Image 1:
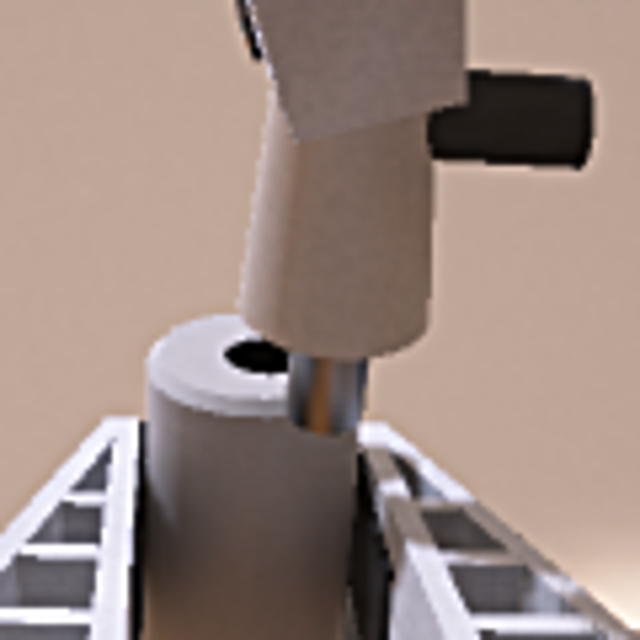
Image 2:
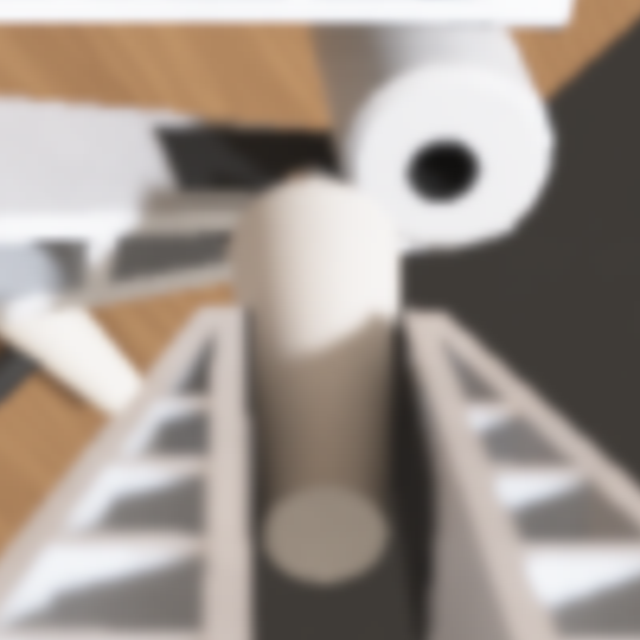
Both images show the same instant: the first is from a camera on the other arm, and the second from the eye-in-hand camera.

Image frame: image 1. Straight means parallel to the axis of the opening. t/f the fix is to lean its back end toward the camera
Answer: false
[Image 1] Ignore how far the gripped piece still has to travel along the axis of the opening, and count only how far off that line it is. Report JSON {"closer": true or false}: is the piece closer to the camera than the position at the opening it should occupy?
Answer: {"closer": true}
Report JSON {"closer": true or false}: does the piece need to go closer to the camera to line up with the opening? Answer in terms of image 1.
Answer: {"closer": false}
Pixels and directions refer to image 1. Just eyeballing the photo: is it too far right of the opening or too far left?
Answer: It's too far right.
